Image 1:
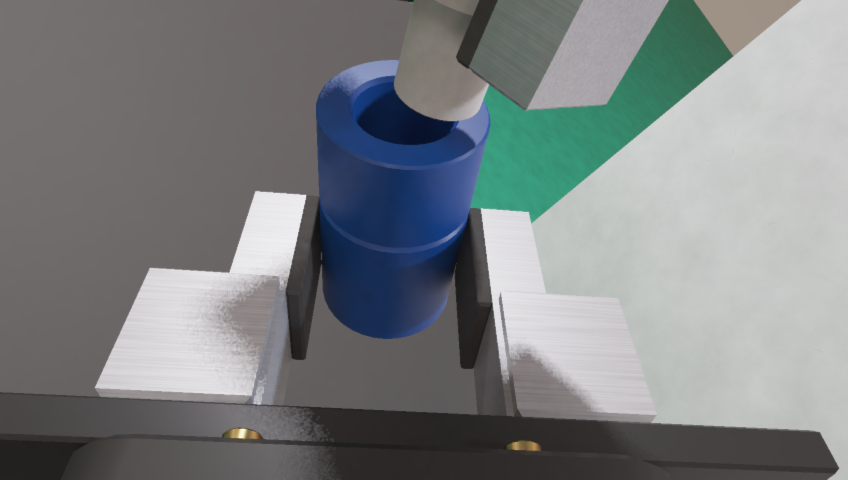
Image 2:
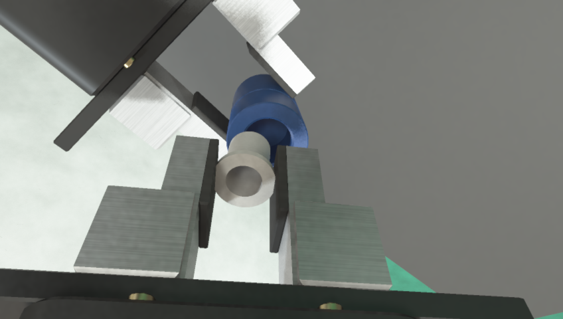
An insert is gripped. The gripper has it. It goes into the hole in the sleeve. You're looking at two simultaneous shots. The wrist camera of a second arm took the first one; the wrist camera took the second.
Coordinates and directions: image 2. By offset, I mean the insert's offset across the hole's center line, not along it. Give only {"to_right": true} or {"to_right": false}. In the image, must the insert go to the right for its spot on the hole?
{"to_right": true}
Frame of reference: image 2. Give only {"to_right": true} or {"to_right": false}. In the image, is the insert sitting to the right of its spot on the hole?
{"to_right": false}
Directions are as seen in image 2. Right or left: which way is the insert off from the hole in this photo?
It's off to the left.
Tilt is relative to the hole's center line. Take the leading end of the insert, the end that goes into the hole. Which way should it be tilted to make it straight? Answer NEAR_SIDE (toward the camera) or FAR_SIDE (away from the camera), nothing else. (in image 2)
FAR_SIDE
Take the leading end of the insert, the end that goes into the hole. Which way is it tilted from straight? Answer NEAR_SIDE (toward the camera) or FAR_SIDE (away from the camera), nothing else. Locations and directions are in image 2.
NEAR_SIDE
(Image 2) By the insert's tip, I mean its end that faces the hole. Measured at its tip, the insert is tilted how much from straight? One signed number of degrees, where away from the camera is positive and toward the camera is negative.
-6°
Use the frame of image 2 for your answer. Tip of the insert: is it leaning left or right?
Right.
